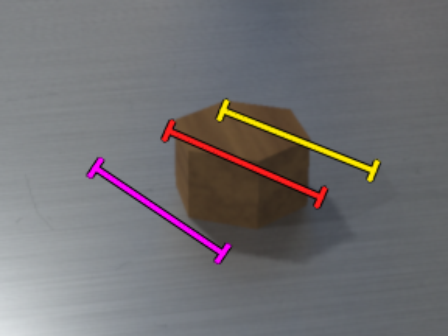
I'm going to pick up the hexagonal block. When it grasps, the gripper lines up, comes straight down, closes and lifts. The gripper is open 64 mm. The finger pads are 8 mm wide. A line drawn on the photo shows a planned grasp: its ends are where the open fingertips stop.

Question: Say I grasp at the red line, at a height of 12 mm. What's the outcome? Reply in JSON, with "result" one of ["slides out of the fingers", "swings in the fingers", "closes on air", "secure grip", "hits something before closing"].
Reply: {"result": "secure grip"}
